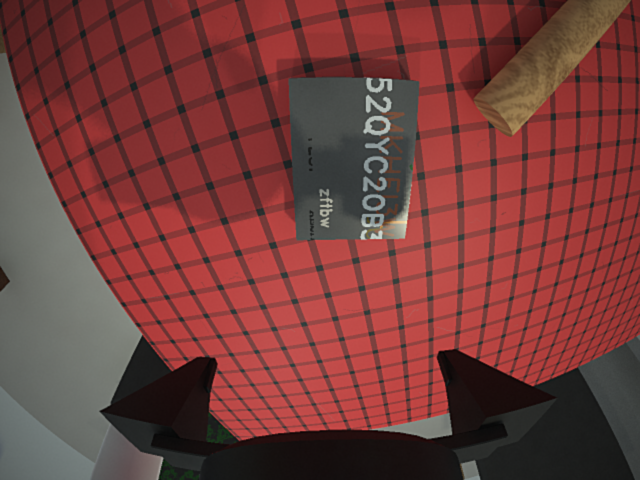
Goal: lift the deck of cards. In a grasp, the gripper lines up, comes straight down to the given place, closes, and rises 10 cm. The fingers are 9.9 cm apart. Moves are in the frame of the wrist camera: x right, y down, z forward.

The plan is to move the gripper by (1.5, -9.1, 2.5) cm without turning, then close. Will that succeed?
Yes

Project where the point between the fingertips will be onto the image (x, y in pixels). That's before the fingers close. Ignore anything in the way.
(356, 163)

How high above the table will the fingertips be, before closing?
1.3 cm
